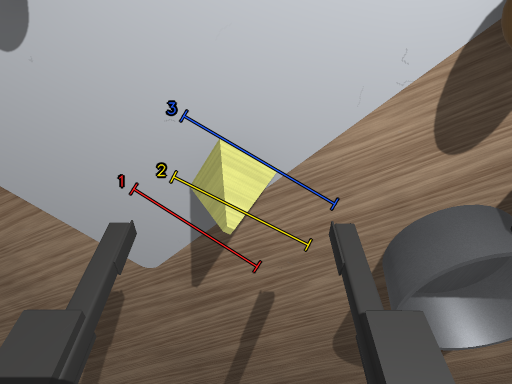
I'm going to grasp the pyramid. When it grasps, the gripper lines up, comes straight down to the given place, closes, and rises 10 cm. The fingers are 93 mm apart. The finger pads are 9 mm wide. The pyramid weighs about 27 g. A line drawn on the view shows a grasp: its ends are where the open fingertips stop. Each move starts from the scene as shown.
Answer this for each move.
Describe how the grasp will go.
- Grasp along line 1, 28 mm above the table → The fingers miss it, and close on air.
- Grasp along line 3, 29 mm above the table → The fingers miss it, and close on air.
